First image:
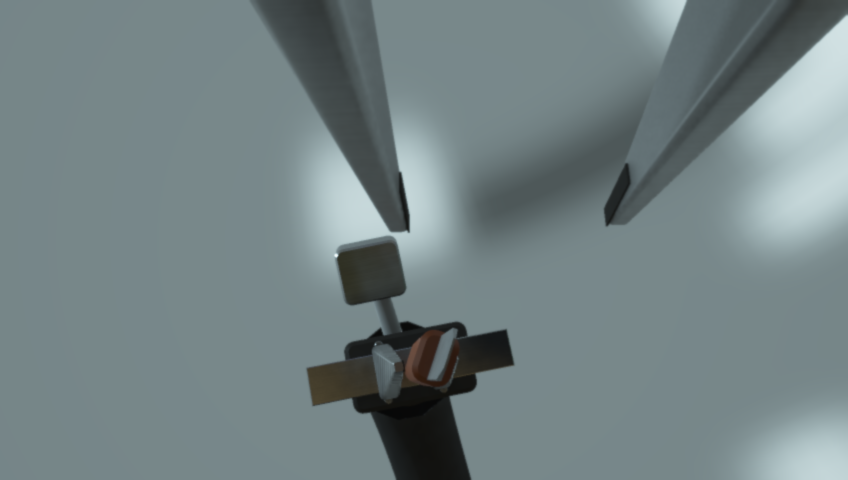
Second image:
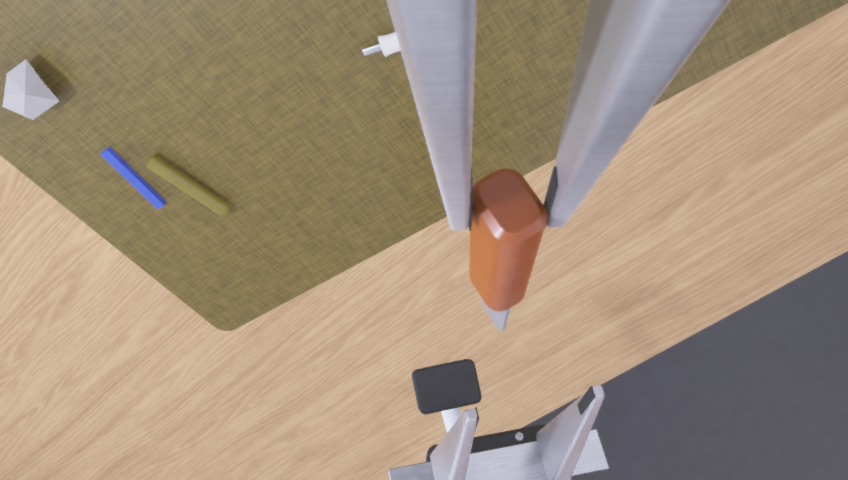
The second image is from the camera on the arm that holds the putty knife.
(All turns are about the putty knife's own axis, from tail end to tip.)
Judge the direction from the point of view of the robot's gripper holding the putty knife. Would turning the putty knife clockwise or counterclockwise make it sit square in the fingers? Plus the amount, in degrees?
clockwise, 30 degrees

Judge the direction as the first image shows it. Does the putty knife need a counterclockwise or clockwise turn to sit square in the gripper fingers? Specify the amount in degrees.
counterclockwise, 30 degrees

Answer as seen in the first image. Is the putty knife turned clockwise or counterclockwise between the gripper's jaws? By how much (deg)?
clockwise, 30 degrees
